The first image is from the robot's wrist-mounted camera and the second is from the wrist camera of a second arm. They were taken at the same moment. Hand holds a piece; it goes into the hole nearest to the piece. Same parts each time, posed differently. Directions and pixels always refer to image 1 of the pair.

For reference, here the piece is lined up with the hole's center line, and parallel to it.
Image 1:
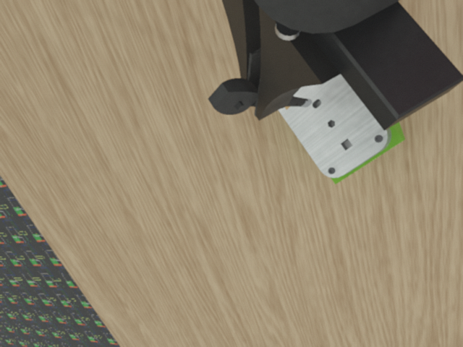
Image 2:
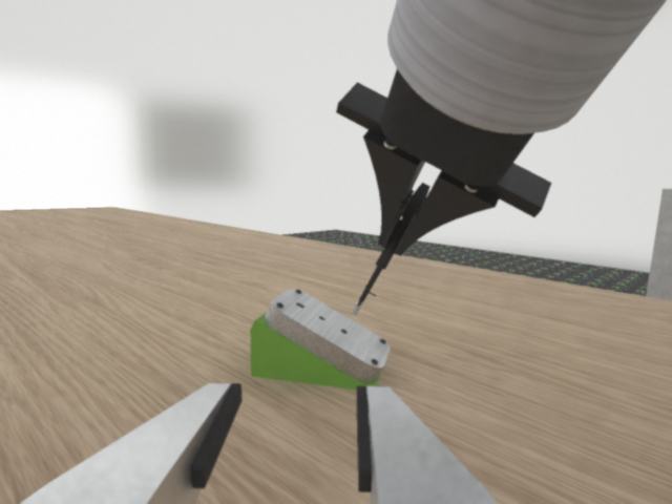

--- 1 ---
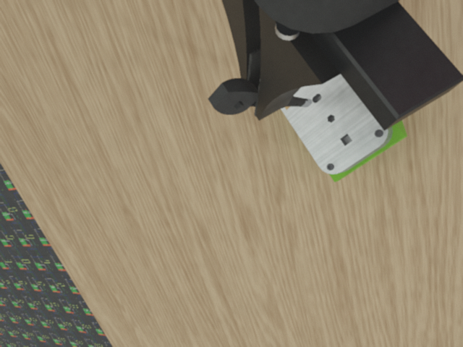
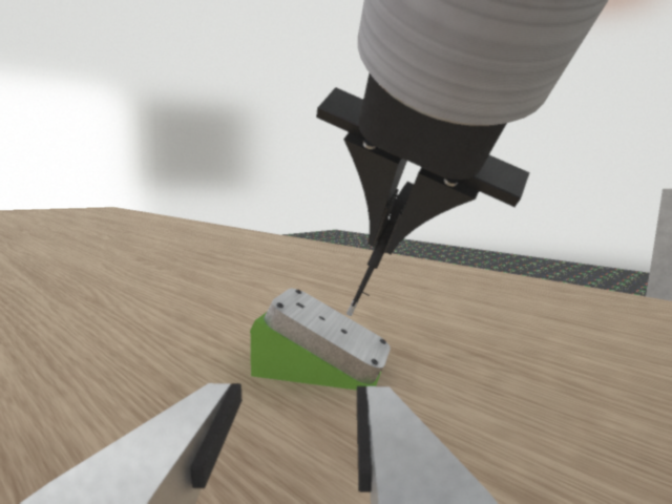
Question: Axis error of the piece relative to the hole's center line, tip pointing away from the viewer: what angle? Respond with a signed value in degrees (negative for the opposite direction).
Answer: 3
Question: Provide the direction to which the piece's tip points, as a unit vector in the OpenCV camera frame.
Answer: [0.58, -0.16, 0.80]
